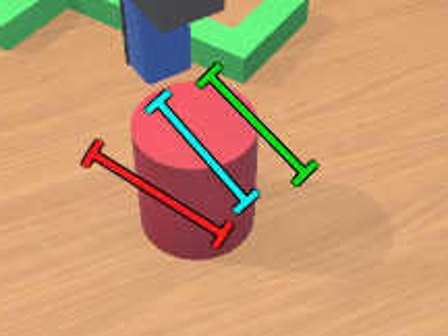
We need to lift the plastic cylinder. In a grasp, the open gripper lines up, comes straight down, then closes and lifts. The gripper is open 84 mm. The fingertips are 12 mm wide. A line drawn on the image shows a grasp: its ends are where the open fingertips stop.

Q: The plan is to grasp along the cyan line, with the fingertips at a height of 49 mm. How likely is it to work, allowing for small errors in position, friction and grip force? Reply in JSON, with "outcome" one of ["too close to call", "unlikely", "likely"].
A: {"outcome": "likely"}
